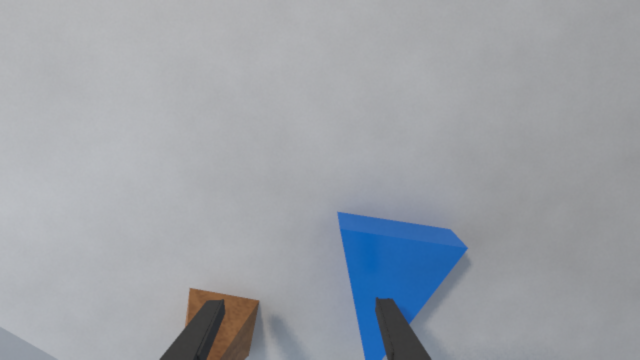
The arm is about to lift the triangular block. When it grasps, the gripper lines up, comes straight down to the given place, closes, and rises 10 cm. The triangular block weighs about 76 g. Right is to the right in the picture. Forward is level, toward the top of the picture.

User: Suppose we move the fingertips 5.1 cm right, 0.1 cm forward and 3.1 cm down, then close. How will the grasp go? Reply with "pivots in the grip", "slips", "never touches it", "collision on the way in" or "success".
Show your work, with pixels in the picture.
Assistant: Open fingertips: (323, 271) and (450, 269)
Their height above the table: 1.1 cm
Way in: clear.
The fingers overlap it by 1.4 cm from their tips.
Width at the pads: 5.3 cm
Once gripped, the pads press on it about 20° from head-on.
Weight: about 76 g
Center of mass: (387, 276), 0.4 cm horizontally from the middle of where it's gripped
The pads can hold that.
Answer: success

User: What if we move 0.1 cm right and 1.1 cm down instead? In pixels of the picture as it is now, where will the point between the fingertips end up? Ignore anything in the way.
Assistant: (303, 292)

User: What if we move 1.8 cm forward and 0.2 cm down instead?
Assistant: (299, 271)

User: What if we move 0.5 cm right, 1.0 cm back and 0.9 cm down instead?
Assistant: (310, 309)

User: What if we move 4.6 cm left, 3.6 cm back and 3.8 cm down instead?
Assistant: (234, 314)
